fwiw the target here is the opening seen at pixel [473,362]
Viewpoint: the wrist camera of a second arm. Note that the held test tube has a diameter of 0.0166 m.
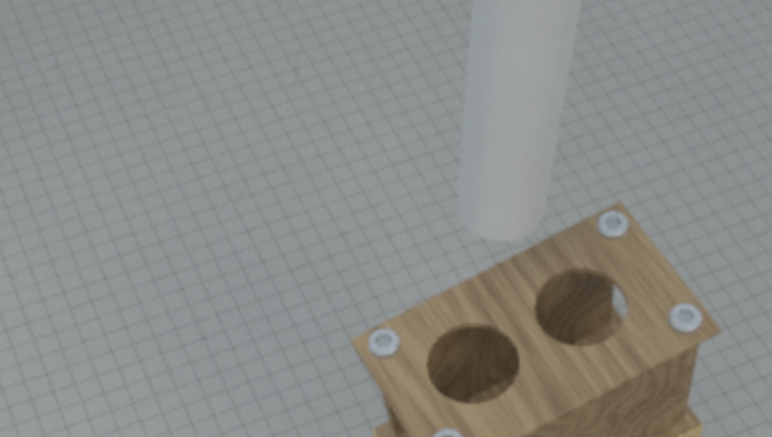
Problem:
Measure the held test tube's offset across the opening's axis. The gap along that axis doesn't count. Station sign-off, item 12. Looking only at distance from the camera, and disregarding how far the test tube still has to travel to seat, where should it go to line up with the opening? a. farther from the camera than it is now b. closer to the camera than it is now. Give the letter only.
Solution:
b

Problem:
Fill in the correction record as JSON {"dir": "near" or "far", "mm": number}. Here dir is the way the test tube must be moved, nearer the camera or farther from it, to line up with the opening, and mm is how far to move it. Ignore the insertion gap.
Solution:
{"dir": "near", "mm": 14.8}

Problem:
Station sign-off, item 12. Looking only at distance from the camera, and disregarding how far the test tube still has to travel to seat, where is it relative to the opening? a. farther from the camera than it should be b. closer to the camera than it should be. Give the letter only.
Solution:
a

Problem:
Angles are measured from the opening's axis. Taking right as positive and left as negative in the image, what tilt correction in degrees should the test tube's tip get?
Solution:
7°

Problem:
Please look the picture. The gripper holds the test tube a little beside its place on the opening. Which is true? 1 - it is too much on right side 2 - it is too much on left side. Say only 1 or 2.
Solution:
1

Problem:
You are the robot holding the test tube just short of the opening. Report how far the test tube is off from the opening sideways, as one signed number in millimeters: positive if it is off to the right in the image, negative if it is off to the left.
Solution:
+7.8 mm

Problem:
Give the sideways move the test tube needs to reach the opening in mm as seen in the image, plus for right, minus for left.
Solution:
-7.8 mm
